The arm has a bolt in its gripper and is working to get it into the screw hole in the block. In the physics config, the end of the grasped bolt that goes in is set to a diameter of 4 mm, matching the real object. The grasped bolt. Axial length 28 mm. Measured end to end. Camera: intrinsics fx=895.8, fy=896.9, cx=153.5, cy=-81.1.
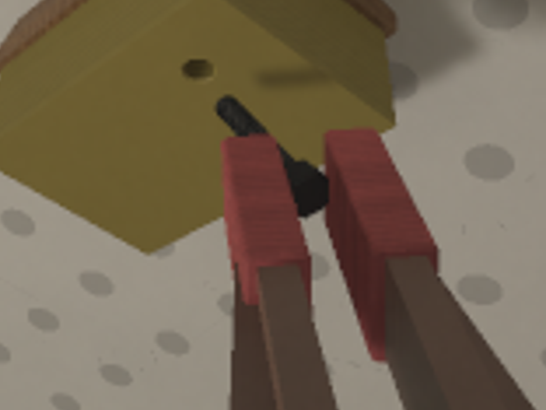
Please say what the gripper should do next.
Swing the bolt's back end 24° left and 26° farther from the camera, pivoting on its tip. Shift the bolt 4.8 mm left. Then guide it straight in.
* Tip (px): [225, 106]
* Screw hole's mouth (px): [198, 71]
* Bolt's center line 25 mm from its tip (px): [299, 183]
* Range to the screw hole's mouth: 15.3 cm
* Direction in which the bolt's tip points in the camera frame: [-0.33, -0.23, 0.92]
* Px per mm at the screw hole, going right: 5.9
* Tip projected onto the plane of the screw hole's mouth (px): [227, 73]
